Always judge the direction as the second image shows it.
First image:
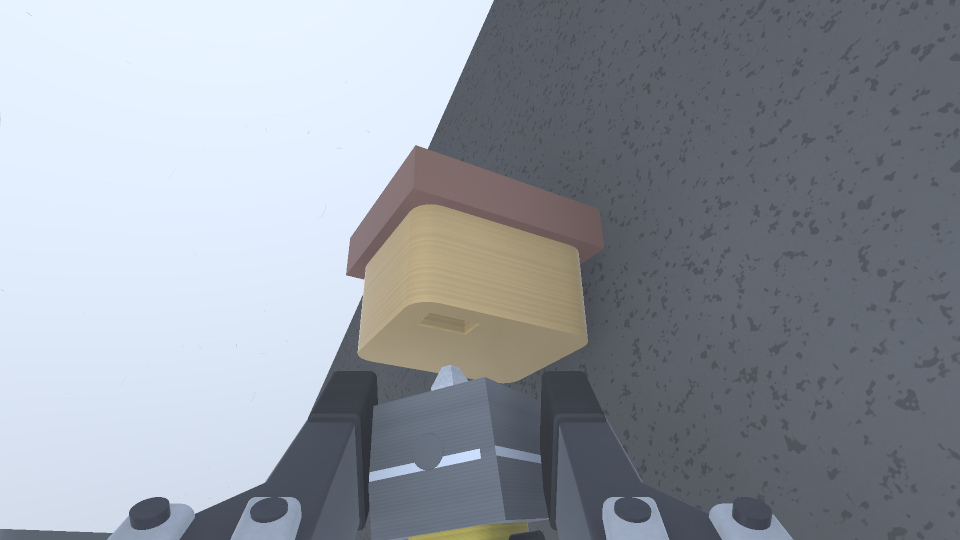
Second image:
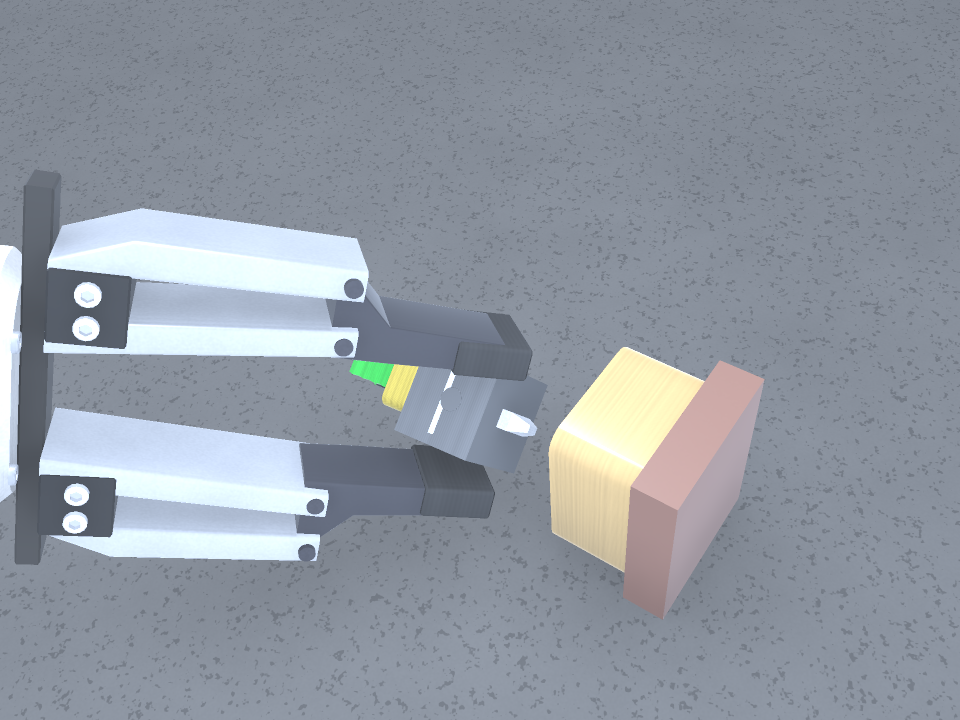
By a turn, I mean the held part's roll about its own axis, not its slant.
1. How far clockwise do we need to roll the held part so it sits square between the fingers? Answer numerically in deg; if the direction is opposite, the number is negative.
-26
